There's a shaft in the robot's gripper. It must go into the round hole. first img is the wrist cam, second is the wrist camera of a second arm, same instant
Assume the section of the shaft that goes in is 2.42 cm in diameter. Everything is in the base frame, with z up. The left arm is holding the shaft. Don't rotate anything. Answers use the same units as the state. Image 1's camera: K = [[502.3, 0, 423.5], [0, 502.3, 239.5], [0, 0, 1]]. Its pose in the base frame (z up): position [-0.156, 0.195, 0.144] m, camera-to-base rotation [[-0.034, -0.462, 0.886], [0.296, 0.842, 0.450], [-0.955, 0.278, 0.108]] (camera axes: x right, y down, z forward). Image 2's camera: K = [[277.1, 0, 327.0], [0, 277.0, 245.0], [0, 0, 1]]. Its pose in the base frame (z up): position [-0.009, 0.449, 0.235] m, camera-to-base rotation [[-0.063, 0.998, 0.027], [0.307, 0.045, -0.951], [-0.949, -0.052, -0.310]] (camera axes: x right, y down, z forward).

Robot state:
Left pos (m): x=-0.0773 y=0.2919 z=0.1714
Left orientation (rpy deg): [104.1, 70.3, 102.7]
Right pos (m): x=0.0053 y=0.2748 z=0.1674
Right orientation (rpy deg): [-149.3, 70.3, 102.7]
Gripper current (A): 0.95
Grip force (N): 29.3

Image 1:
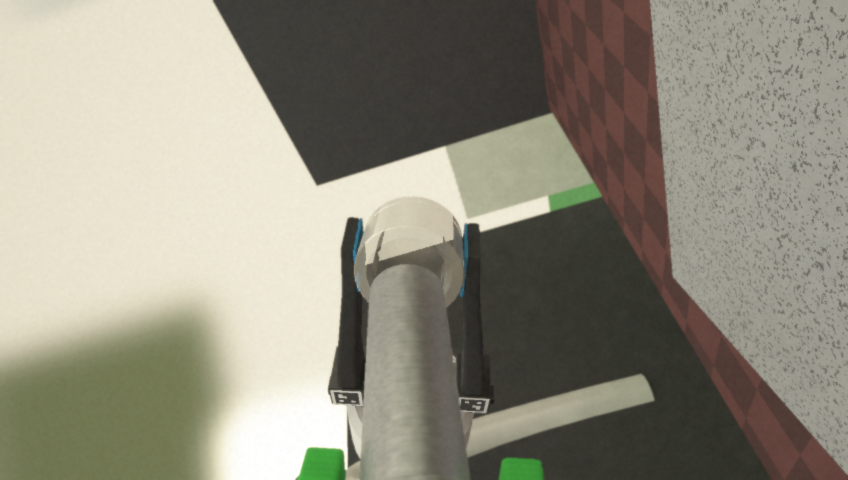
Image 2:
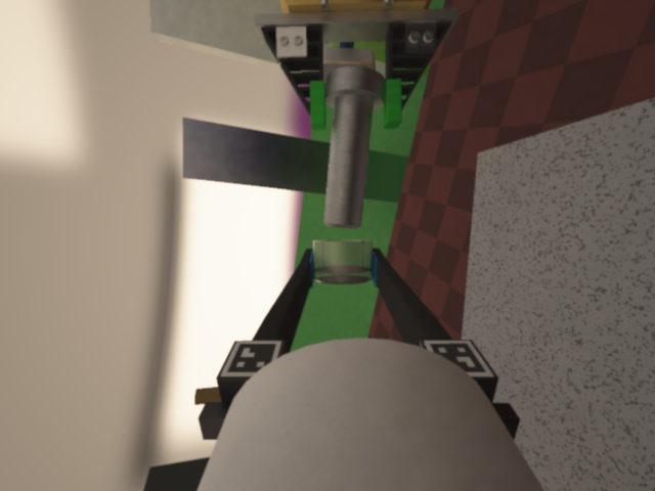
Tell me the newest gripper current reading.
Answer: 0.95 A

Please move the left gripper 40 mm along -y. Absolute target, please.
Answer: x=-0.0773 y=0.2519 z=0.1714

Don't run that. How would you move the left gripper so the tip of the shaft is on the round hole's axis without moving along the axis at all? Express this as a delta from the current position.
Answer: x=0.0000 y=-0.0003 z=-0.0003
